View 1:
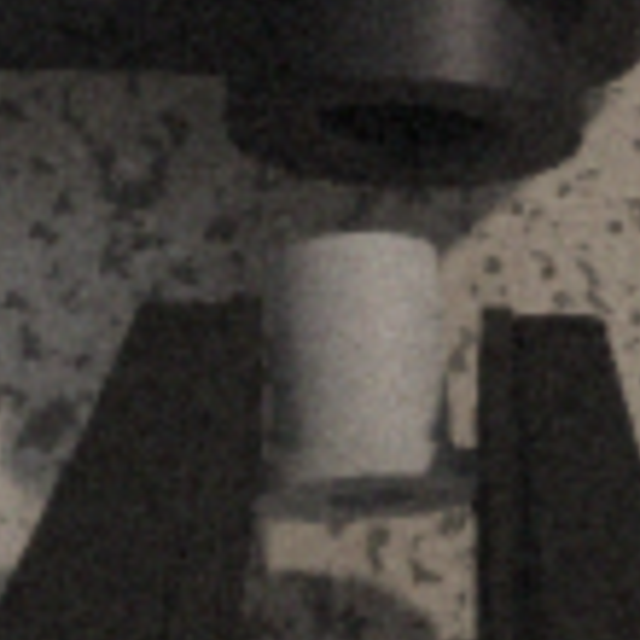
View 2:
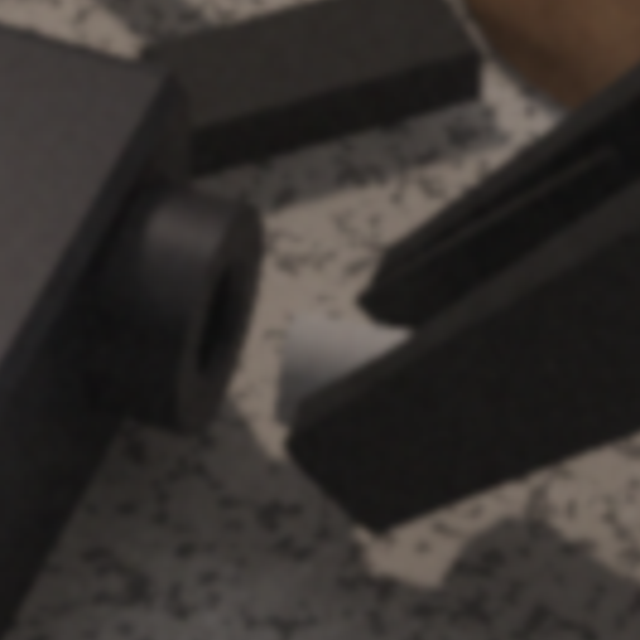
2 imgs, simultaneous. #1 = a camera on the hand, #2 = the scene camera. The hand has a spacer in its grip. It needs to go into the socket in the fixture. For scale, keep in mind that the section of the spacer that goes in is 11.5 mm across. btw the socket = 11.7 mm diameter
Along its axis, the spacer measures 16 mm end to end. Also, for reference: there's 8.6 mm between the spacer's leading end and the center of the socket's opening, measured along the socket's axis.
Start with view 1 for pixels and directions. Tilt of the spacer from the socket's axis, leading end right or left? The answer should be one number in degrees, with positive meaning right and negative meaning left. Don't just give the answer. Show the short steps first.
Leading end at [350, 259]
10 mm back along its center line: [361, 405]
If it were straight, that would be at [344, 406]
The difference has a component of 17.3 px right
At about 15.25 px/mm, that's 17.3 / 15.25 = 1.1 mm
Its tail end leans asin(1.1 / 10) = 6° that way, so its leading end points left
=> -6
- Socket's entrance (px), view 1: [403, 137]
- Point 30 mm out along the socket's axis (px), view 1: [386, 582]
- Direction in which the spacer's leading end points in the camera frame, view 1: [-0.08, -0.94, 0.32]
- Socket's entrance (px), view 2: [221, 321]
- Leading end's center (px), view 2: [289, 369]
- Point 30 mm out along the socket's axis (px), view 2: [501, 404]
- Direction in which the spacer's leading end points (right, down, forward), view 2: [-0.95, -0.14, 0.27]
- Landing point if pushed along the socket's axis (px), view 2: [209, 345]
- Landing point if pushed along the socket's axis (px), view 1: [355, 137]
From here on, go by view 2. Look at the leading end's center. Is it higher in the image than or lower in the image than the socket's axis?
Lower
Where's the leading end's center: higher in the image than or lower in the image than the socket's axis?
Lower
